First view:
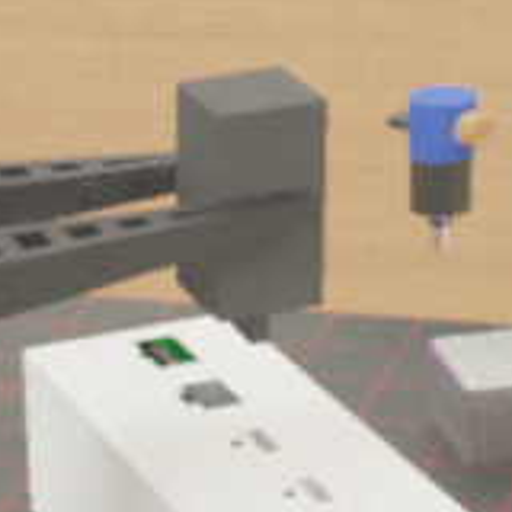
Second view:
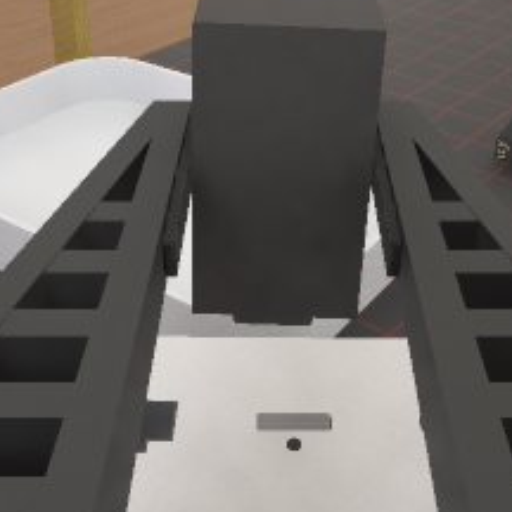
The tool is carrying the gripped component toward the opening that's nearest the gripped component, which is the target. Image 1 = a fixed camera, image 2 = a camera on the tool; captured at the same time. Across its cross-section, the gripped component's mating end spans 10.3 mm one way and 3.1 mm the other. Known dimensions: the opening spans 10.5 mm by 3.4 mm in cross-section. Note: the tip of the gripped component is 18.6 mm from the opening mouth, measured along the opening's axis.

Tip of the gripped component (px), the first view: (248, 334)
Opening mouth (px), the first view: (261, 440)
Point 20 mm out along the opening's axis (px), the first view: (259, 331)
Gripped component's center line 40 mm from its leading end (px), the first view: (250, 107)
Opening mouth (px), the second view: (293, 421)
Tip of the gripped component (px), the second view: (272, 317)
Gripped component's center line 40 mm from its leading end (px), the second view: (288, 22)
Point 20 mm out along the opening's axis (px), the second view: (296, 305)
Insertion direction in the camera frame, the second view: [-0.01, 0.89, 0.46]
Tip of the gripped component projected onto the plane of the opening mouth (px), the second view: (271, 425)
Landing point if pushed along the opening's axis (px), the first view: (250, 434)
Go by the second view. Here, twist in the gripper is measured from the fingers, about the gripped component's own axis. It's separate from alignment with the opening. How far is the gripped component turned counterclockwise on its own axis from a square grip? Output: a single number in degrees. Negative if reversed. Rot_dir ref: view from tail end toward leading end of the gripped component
0
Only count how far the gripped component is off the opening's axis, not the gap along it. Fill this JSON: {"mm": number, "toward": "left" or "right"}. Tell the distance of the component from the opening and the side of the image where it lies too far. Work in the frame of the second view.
{"mm": 3.1, "toward": "left"}
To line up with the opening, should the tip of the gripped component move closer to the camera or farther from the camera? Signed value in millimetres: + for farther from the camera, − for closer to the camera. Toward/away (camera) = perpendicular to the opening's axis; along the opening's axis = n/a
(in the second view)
+0.8
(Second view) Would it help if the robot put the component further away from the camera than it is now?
Yes
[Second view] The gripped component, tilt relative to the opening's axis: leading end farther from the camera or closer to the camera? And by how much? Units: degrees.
Closer, 1°
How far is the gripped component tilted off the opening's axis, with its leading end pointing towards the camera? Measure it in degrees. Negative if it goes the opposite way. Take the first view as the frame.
-2
